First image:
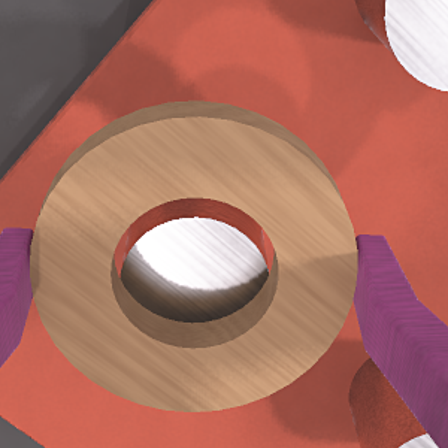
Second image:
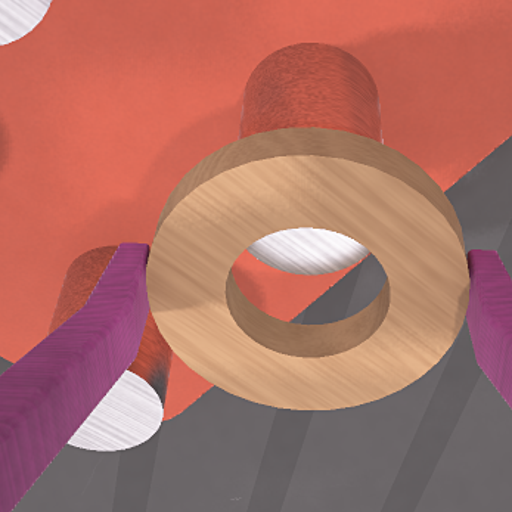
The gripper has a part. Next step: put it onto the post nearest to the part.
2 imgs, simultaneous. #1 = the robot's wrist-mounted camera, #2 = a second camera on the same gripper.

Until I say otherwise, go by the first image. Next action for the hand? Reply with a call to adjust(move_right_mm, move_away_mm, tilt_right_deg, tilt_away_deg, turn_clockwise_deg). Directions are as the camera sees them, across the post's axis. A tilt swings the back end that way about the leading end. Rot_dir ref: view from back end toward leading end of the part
adjust(0.2, 7.2, -1, -3, 0)

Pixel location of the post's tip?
(194, 288)

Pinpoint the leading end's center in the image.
(194, 253)

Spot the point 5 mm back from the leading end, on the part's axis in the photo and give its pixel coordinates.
(194, 267)

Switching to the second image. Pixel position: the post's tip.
(309, 214)

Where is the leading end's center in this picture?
(309, 264)

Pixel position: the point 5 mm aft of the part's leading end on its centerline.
(308, 284)

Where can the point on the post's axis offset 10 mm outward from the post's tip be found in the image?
(308, 256)

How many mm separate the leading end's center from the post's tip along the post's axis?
3 mm

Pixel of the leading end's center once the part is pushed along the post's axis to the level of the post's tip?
(310, 252)

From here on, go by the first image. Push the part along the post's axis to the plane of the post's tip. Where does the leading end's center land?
(194, 245)

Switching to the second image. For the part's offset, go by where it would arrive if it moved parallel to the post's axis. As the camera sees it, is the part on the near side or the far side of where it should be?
the far side

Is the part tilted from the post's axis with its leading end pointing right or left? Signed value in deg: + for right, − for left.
1

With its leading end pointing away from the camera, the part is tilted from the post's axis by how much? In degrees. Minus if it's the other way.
3

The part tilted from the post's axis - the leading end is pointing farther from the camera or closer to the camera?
Farther
